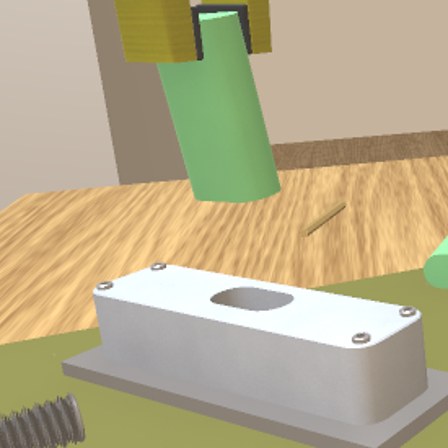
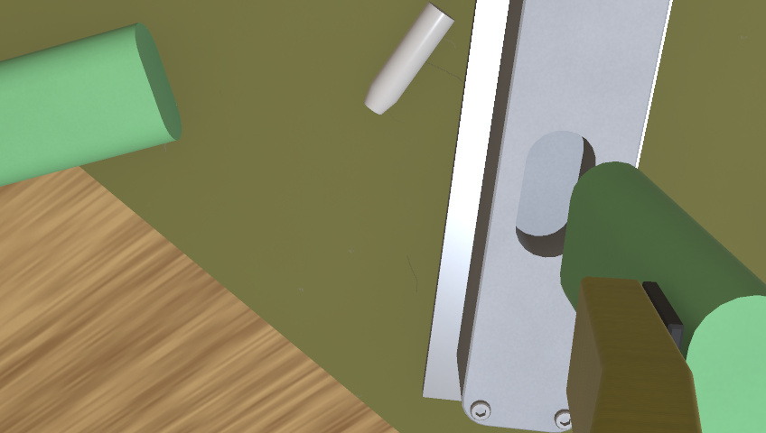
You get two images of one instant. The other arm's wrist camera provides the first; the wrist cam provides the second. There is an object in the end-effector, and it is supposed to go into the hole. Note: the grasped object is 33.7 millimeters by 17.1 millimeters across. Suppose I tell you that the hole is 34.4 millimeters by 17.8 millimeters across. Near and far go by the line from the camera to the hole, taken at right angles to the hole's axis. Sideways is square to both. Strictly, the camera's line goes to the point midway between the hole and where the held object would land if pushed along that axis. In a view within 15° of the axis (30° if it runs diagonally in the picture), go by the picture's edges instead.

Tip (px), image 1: (237, 193)
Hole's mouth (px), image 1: (252, 298)
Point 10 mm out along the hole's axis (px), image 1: (248, 272)
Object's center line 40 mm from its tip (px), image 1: (207, 80)
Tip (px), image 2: (604, 236)
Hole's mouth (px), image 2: (555, 195)
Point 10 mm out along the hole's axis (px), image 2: (561, 207)
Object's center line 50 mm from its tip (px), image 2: (703, 359)
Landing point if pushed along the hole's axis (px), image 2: (570, 181)
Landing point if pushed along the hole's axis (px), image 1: (253, 303)
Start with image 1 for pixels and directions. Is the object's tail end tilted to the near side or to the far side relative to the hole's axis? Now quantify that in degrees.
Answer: Near side, 2.6 degrees
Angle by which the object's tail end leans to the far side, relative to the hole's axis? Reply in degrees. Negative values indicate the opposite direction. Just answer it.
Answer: -2.6
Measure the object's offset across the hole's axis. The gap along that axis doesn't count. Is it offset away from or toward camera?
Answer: Toward
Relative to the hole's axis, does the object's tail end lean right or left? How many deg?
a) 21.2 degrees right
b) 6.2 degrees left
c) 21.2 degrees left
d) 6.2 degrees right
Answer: b
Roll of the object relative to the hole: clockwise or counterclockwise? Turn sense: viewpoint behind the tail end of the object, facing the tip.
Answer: Counterclockwise
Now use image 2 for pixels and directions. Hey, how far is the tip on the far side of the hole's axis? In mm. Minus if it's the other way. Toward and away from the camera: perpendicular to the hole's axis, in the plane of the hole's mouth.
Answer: -1.4
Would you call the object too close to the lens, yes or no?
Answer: Yes
